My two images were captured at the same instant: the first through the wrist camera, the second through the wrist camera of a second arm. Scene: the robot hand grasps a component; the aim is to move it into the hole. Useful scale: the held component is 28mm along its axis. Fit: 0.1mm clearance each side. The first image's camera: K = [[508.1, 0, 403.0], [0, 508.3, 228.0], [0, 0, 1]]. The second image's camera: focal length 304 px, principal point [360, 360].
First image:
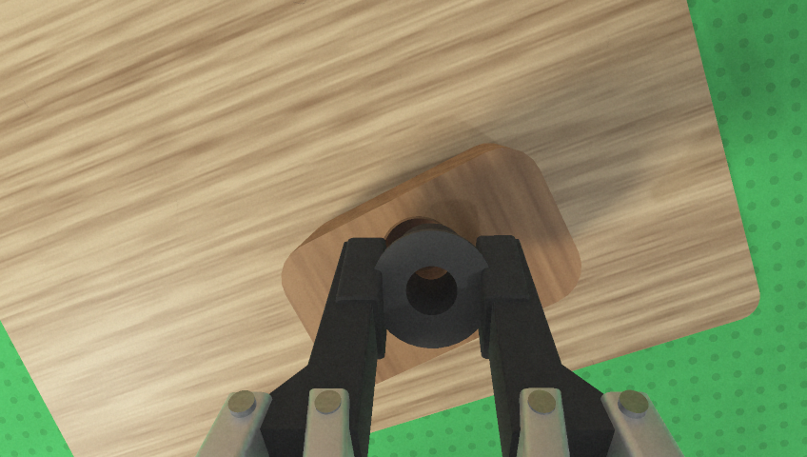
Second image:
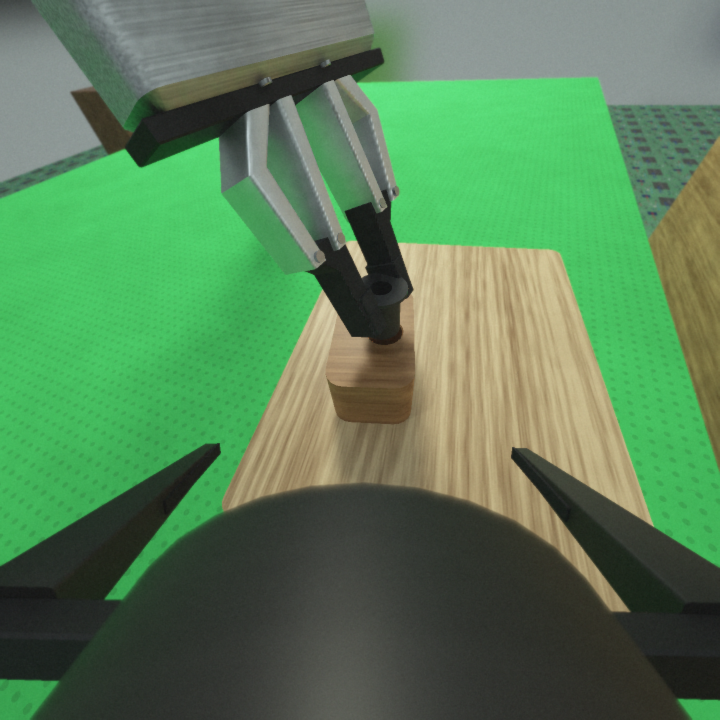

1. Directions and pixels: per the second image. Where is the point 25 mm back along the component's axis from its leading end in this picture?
[380, 293]
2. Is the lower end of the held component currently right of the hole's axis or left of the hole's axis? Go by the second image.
left
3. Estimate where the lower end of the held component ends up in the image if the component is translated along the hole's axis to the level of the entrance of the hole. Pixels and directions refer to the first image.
[430, 253]
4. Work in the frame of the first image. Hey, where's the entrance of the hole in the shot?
[418, 253]
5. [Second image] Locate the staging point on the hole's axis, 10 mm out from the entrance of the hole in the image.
[384, 319]
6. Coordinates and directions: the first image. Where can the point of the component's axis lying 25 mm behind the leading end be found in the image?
[431, 286]
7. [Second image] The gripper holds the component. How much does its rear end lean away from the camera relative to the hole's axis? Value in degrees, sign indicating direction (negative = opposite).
0
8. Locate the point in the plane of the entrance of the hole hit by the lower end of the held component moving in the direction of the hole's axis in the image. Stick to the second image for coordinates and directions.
[382, 335]
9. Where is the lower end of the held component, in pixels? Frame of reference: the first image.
[430, 259]
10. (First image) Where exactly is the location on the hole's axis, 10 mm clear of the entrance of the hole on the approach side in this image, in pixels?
[417, 262]
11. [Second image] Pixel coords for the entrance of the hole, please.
[384, 331]
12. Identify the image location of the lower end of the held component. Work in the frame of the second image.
[381, 326]
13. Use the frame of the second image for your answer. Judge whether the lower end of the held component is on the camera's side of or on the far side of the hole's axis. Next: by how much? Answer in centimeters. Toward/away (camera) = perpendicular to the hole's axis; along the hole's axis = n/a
camera's side, 0.32 cm
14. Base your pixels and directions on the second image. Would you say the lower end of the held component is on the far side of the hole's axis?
no
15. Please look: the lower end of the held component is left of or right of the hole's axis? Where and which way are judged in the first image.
right
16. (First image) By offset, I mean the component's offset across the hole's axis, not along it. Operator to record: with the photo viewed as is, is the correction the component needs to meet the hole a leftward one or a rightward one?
Leftward
